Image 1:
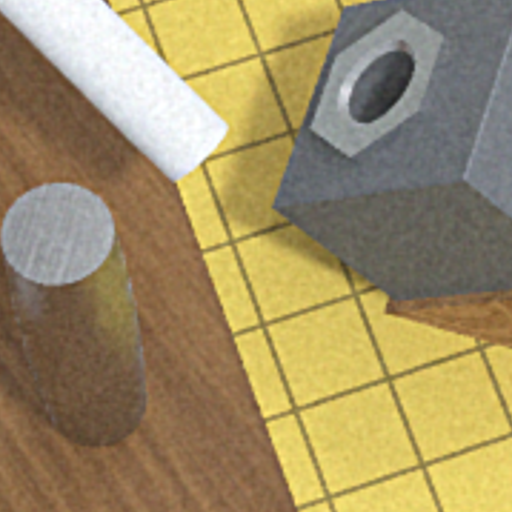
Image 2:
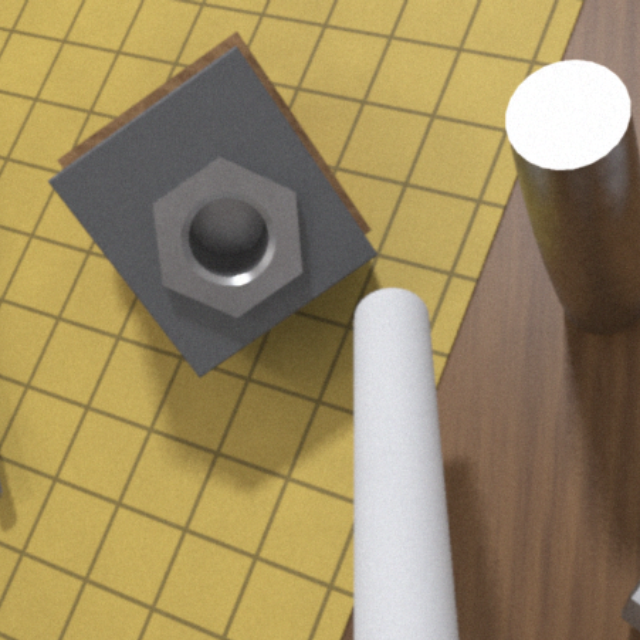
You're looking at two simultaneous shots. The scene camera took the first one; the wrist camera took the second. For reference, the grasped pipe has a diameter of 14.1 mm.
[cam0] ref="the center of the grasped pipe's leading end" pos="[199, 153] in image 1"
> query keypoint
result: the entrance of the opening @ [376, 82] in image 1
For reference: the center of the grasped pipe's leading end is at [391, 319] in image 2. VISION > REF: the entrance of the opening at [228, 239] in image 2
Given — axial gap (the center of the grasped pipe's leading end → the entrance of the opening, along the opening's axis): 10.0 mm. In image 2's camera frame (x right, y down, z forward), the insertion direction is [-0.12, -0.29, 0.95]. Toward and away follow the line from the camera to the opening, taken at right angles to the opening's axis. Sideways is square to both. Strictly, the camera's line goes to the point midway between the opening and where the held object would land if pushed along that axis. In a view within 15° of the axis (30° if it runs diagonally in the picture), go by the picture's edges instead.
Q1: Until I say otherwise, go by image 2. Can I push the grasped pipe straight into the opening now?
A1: No. Tilt the grasped pipe's rear end 6 degrees right and 22 degrees up in the image, pivoting on its tip. Shift the grasped pipe 30 mm left and 14 mm up in the image. Then slide it straight in.

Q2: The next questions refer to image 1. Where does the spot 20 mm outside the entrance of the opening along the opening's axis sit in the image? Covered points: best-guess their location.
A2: [301, 21]

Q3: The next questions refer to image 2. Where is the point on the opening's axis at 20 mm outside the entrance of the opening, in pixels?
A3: [229, 258]

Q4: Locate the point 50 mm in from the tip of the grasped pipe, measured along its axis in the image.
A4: [400, 511]

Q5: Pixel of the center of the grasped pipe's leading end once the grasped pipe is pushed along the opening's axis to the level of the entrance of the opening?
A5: [384, 307]

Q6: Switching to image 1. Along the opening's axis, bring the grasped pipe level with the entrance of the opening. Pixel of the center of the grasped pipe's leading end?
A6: [236, 181]
